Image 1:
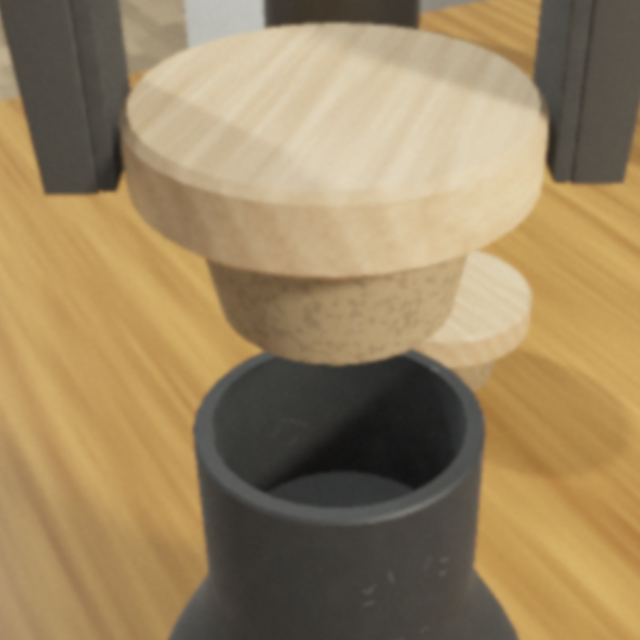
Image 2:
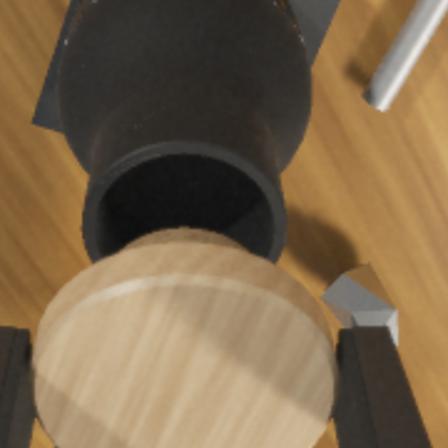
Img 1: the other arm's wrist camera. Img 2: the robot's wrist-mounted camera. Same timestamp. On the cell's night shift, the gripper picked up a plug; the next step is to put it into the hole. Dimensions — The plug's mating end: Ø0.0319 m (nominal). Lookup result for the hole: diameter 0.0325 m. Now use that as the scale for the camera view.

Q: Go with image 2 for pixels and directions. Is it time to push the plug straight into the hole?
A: Yes. It's lined up and straight, so slide it straight in.
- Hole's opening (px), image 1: (339, 418)
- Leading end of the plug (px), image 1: (337, 294)
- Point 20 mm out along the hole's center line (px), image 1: (337, 286)
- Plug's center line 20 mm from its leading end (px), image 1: (334, 137)
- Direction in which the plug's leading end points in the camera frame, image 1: [0.00, 0.82, 0.58]
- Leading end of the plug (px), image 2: (184, 296)
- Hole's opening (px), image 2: (184, 231)
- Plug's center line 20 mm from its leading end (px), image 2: (184, 378)
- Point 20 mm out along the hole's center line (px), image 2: (184, 299)
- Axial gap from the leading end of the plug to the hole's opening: 19 mm
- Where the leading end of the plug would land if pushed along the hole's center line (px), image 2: (184, 232)
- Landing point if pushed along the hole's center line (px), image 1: (339, 419)
